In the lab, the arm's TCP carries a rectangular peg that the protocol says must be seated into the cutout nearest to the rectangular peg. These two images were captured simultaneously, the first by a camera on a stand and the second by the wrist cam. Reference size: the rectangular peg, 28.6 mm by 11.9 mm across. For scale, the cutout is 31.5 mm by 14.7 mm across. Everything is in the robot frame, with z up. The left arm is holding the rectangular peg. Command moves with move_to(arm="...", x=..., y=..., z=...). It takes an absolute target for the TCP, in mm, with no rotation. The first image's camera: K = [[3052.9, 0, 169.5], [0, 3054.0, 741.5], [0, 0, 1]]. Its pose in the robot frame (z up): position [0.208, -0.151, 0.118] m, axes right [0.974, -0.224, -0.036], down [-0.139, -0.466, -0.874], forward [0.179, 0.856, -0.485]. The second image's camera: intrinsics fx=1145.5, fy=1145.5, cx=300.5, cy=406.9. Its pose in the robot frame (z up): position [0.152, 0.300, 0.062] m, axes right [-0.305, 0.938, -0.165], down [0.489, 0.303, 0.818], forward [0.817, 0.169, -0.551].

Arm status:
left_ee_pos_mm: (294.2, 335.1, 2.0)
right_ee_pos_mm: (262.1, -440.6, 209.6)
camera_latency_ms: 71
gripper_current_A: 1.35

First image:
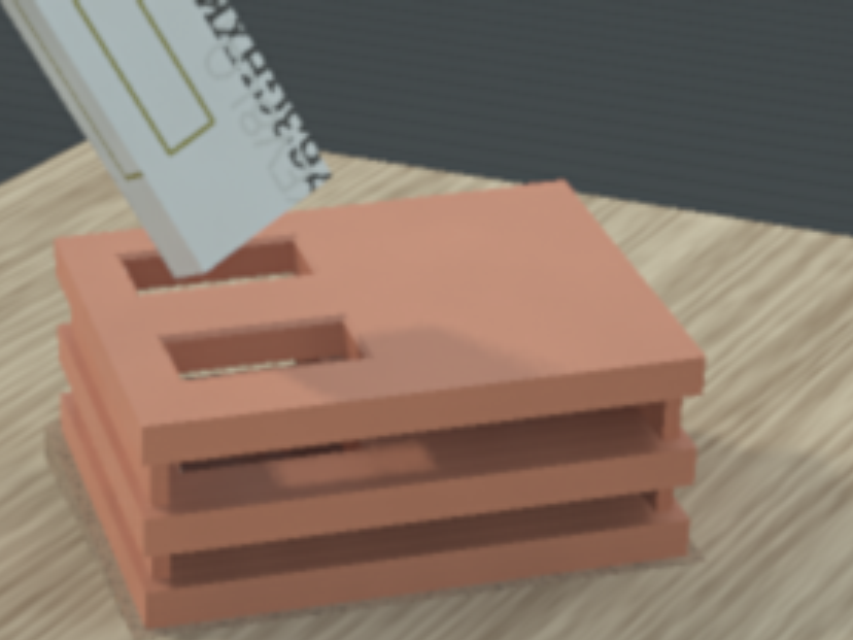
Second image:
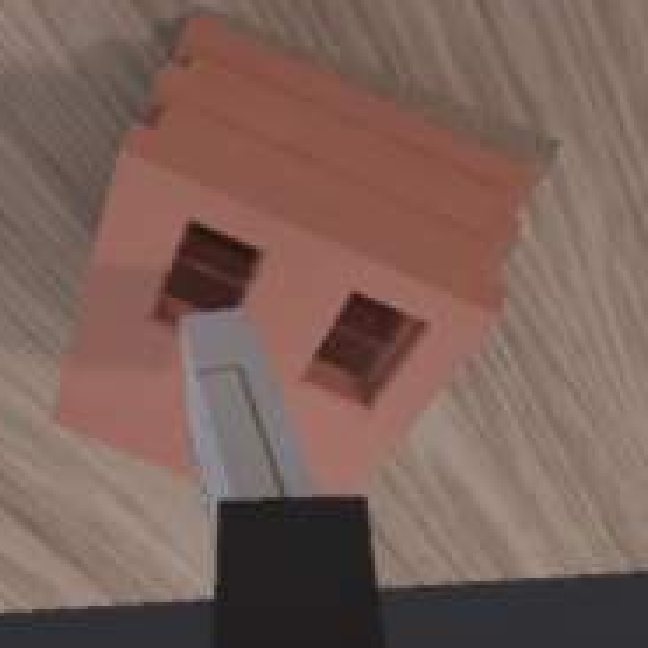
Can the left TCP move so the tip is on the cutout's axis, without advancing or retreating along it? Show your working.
Now at (294.2, 335.1, 2.0)
Move by (-0.5, -9.0, -0.9)
x: 294.2 - 0.5 = 293.7
y: 335.1 - 9.0 = 326.1
z: 2.0 - 0.9 = 1.1
Answer: move_to(arm="left", x=293.7, y=326.1, z=1.1)
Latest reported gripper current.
1.35 A
